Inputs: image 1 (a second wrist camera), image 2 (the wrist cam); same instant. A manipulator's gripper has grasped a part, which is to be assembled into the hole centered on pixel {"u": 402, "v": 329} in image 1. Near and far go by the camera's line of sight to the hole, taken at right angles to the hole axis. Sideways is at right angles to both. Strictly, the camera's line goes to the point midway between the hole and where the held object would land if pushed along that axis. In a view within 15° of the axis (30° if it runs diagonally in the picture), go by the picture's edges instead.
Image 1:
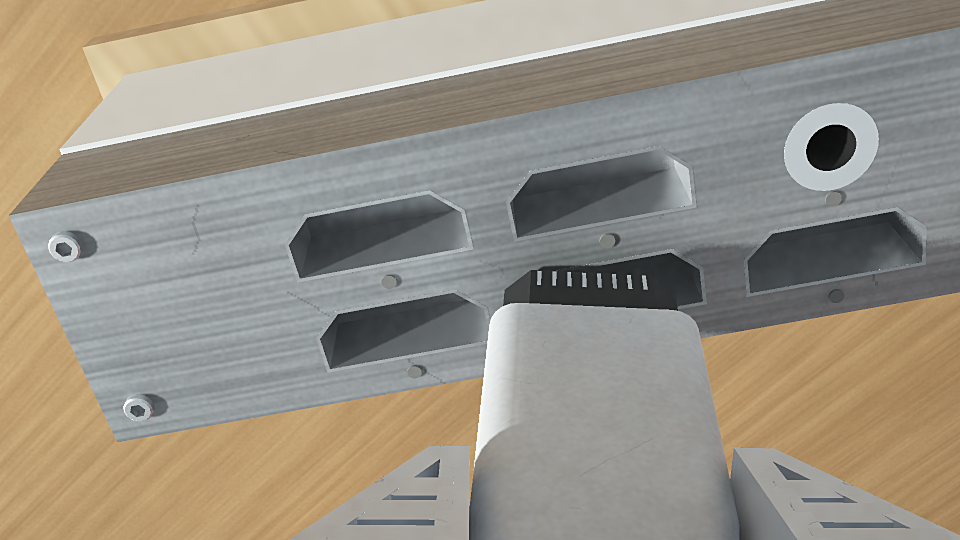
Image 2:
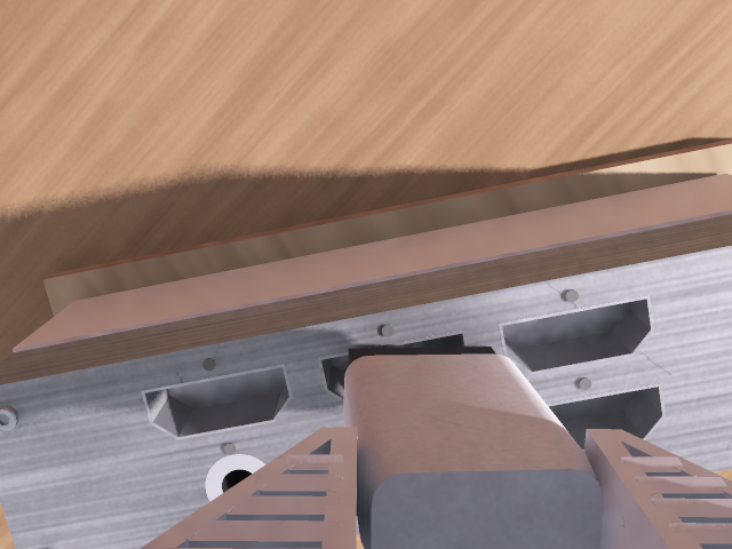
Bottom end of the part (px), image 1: (589, 297)
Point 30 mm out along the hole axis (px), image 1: (390, 476)
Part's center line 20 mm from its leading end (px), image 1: (593, 390)
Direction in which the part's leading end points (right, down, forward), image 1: [0.07, -0.51, 0.86]
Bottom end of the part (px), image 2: (419, 372)
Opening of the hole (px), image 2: (578, 337)
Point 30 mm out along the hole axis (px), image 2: (631, 410)
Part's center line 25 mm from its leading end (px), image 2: (445, 432)
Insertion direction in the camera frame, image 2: [0.01, -0.23, 0.97]
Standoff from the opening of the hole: 1 mm
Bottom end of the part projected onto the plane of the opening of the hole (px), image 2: (419, 369)
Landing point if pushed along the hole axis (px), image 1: (588, 293)
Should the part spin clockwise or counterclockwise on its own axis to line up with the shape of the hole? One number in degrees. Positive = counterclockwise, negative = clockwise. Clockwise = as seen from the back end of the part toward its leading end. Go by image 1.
12.1
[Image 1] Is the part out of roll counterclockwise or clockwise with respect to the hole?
Clockwise
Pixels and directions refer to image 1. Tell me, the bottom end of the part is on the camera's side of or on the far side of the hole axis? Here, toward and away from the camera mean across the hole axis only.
Camera's side
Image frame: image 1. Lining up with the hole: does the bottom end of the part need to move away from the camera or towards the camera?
Away
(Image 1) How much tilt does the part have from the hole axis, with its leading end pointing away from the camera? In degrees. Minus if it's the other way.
-1.2
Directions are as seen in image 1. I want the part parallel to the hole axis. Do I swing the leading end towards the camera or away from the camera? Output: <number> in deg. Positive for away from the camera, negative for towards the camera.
1.2
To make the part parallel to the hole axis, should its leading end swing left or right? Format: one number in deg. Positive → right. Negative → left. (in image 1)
-5.3
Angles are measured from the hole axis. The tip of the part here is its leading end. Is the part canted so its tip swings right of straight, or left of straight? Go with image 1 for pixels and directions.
Right
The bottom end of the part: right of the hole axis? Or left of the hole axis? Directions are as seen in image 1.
Right
